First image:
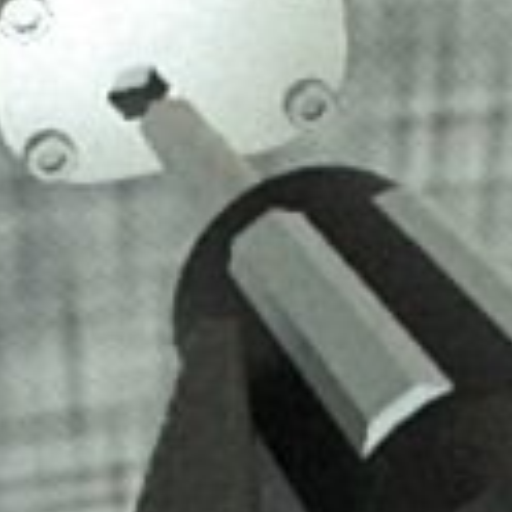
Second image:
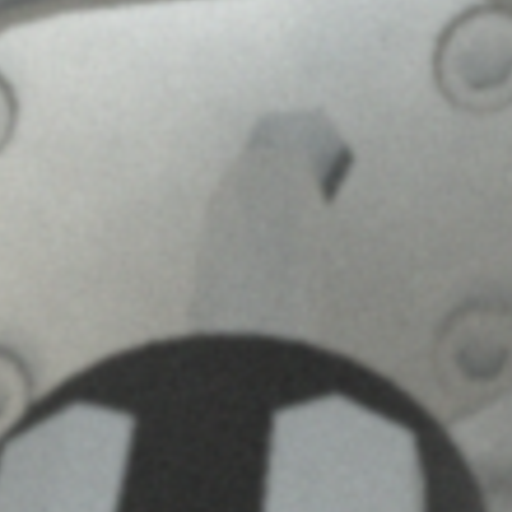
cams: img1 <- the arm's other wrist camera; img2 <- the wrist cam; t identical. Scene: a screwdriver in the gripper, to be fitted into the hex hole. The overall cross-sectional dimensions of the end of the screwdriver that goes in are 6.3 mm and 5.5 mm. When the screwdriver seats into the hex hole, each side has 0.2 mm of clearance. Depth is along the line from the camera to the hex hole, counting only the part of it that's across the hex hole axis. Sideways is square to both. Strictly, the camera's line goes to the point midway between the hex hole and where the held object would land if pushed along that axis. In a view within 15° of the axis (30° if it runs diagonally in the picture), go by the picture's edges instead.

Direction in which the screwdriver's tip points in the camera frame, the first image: [-0.20, -0.50, 0.84]
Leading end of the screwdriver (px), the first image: [168, 124]
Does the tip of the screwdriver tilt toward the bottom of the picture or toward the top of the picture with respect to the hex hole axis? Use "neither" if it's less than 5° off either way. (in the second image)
Up
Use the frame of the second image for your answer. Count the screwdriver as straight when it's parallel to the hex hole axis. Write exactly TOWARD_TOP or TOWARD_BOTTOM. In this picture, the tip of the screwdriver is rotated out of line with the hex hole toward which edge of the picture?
TOWARD_TOP
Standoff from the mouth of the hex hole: 8 mm
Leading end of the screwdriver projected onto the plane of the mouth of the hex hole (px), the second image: [265, 167]
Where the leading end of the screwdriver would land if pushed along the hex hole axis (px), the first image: [152, 90]
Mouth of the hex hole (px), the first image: [138, 92]
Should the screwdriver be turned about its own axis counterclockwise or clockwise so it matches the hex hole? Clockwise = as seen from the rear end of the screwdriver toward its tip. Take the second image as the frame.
Counterclockwise
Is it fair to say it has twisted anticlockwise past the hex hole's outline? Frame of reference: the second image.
No
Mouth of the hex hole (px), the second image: [292, 165]
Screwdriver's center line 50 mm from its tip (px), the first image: [339, 336]
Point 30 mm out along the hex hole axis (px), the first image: [202, 237]
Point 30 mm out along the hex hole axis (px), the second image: [306, 295]
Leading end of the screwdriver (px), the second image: [267, 198]
